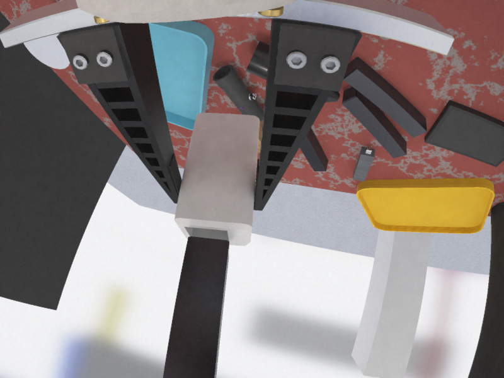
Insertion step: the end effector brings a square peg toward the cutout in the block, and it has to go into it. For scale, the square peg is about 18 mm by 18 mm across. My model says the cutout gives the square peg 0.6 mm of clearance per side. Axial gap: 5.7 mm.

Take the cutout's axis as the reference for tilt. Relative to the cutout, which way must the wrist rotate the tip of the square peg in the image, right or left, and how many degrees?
Left, 2 degrees
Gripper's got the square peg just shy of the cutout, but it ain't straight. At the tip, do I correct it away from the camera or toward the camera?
Toward
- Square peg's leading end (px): x=209, y=246
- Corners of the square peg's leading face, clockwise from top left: x=191, y=236, x=227, y=240, x=226, y=256, x=194, y=252
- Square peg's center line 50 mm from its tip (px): x=194, y=356
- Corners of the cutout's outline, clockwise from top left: x=184, y=226, x=227, y=230, x=229, y=242, x=191, y=238
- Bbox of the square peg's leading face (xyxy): [191, 236, 227, 256]
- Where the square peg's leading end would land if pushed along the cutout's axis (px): x=211, y=235
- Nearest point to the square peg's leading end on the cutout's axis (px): x=206, y=246
